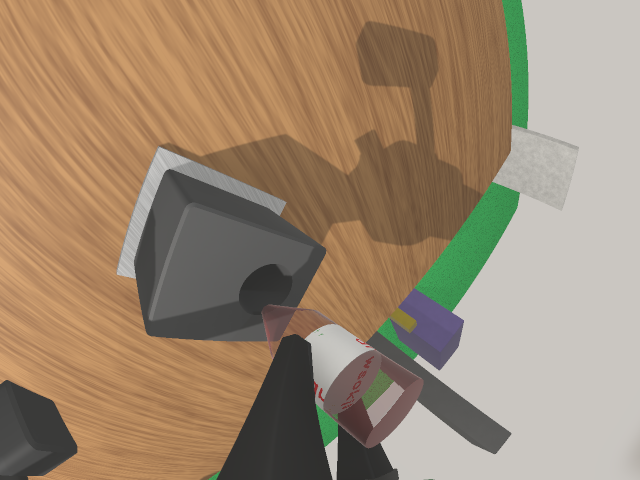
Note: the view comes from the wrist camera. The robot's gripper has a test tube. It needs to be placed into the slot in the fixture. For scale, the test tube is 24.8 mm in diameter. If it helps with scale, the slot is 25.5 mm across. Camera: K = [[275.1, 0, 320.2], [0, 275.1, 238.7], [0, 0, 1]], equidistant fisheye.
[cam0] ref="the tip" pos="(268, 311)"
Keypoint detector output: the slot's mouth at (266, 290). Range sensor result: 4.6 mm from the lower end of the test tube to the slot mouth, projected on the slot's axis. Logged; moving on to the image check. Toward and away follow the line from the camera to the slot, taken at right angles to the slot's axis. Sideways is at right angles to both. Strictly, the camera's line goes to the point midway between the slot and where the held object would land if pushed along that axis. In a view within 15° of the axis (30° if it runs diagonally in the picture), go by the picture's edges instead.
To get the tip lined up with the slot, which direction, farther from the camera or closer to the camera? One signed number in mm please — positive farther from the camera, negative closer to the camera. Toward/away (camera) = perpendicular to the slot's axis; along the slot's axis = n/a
-5
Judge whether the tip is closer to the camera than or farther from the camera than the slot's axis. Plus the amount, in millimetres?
Farther, 5 mm
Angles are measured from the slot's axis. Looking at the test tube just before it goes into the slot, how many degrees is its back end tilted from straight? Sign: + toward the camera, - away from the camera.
+5.8°
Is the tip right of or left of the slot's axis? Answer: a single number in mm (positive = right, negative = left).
-5
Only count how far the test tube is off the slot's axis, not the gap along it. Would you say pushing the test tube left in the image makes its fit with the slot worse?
Yes
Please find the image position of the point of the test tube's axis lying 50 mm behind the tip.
(354, 384)
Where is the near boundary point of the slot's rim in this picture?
(252, 272)
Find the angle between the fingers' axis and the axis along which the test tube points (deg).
40.7 deg
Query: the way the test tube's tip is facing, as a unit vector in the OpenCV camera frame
[-0.64, -0.28, 0.71]
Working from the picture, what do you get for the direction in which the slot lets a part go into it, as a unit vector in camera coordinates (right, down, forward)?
[-0.61, -0.41, 0.68]
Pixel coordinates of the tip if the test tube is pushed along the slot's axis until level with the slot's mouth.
(262, 304)
